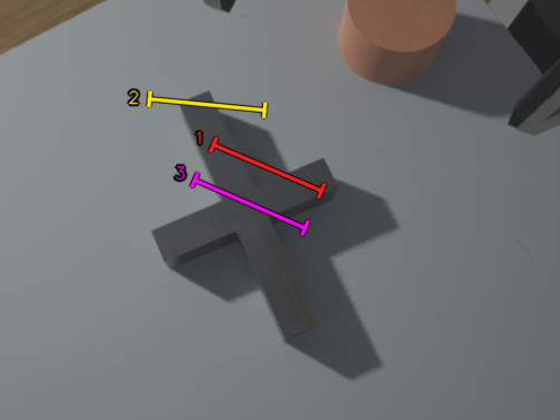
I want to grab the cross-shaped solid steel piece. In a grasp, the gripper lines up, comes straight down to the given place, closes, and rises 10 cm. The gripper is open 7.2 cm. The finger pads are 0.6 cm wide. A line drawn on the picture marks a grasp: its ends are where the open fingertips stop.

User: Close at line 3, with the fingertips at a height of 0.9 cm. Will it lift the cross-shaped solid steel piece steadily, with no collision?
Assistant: Yes
